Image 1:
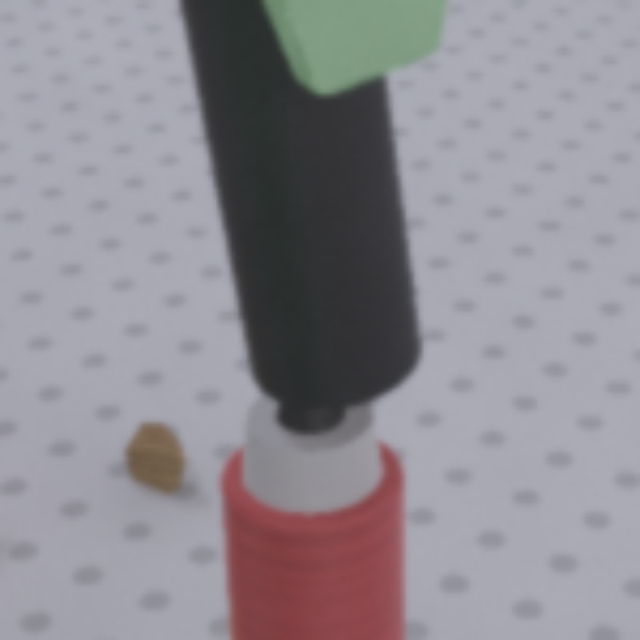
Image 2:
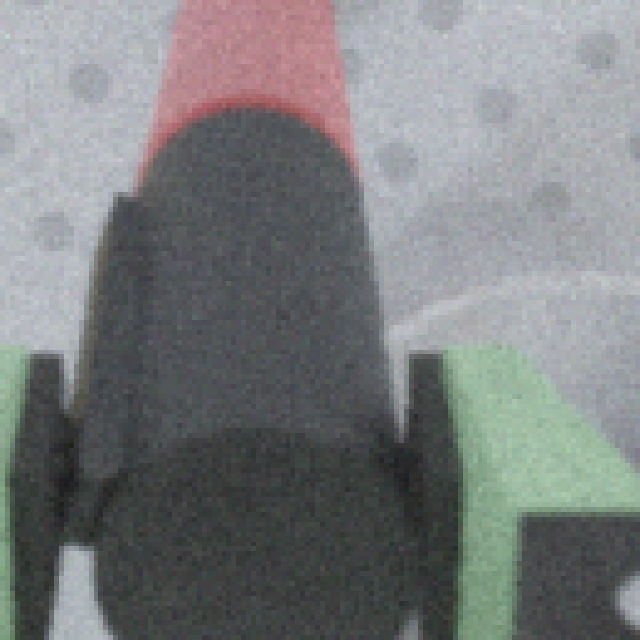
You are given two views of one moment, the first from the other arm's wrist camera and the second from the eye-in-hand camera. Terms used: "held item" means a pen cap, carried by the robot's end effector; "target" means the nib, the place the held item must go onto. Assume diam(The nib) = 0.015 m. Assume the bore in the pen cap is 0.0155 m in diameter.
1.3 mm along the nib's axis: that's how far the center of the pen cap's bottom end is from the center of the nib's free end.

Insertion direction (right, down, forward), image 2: [0.02, -0.23, 0.97]
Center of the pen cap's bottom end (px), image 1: [336, 358]
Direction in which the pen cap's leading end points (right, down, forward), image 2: [0.00, -0.36, 0.93]
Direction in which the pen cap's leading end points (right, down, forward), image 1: [0.10, 0.84, 0.53]
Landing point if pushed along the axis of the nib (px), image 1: [336, 369]
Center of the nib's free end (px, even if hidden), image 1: [308, 376]
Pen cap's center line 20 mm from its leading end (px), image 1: [310, 197]
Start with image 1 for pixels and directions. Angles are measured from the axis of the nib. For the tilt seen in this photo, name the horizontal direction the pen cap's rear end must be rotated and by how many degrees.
Right, 6°
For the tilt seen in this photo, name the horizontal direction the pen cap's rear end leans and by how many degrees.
Left, 6°
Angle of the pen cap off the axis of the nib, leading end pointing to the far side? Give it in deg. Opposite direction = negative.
4
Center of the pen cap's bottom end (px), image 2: [249, 213]
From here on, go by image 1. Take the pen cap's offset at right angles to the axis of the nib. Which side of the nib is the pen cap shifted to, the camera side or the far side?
The far side, 1 mm.
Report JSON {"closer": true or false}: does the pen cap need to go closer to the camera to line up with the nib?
{"closer": true}
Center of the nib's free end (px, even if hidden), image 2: [247, 248]
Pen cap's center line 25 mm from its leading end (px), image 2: [252, 357]
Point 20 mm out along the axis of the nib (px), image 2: [244, 327]
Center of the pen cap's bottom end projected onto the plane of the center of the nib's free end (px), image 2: [249, 209]
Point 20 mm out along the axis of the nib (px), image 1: [303, 206]
